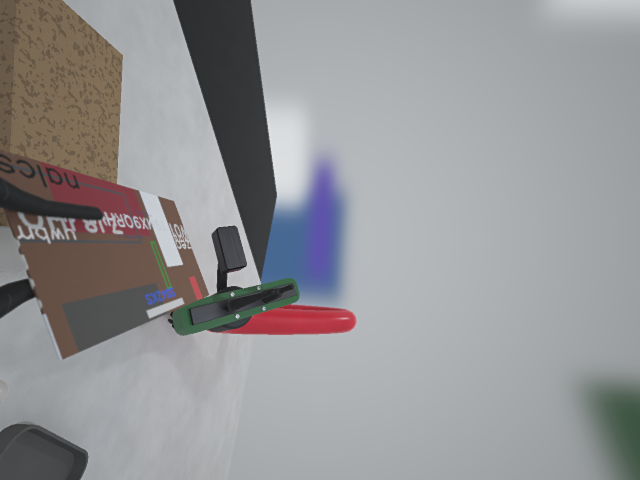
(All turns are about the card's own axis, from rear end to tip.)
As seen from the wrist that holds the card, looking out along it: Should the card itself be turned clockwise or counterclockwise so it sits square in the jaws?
clockwise

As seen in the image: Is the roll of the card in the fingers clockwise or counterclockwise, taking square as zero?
counterclockwise

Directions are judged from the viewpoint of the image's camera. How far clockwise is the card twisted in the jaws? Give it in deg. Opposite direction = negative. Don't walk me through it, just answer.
-20

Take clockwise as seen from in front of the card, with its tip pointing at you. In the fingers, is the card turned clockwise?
yes
